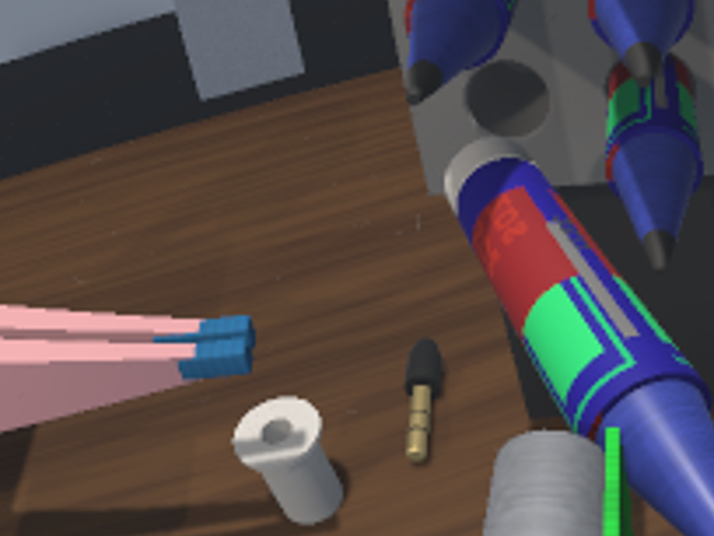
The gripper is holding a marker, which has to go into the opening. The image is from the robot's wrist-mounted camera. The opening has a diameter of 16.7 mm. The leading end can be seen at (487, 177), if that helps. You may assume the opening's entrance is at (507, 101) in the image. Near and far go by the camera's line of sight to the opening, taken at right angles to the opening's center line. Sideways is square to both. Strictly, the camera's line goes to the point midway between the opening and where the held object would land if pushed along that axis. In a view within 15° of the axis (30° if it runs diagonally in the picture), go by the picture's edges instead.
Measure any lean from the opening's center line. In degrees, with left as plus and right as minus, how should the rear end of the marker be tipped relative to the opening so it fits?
+22.6°
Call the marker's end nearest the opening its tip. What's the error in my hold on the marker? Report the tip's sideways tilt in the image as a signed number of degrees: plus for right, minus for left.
-22.6°
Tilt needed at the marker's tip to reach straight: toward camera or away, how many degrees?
Toward, 9.9°
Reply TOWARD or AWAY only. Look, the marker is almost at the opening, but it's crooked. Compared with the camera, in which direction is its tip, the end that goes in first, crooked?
AWAY
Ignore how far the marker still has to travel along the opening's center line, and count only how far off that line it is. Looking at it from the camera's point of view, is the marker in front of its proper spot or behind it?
behind
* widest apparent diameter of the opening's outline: 84 px
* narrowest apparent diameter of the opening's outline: 75 px
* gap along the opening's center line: 2.51 cm
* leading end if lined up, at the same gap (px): (489, 165)
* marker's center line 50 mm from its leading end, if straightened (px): (434, 384)
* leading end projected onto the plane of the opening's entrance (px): (506, 112)
